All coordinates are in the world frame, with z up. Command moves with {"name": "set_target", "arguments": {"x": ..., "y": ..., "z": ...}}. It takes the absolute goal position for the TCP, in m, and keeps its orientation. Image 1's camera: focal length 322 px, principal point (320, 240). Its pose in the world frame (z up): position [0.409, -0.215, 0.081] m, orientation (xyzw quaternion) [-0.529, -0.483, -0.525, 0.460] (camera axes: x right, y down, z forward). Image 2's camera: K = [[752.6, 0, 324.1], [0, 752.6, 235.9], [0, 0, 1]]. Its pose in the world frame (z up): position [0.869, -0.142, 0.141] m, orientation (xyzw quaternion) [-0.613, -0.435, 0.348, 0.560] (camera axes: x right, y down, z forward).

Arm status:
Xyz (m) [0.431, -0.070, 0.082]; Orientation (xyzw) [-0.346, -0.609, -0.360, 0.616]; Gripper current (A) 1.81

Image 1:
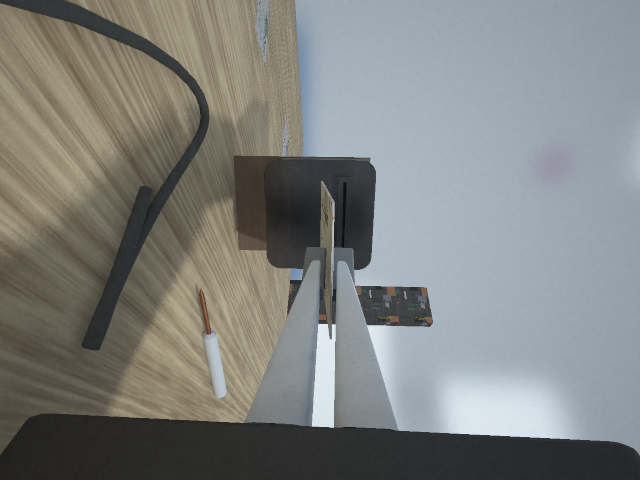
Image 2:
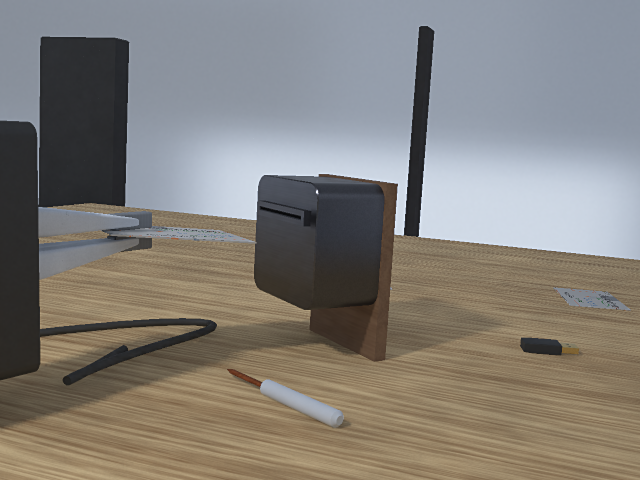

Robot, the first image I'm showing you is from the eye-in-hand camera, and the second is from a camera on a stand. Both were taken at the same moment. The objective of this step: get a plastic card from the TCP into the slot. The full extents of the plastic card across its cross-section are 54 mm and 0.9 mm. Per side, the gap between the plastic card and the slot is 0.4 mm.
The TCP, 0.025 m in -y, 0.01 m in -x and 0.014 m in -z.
{"name": "set_target", "arguments": {"x": 0.421, "y": -0.095, "z": 0.068}}
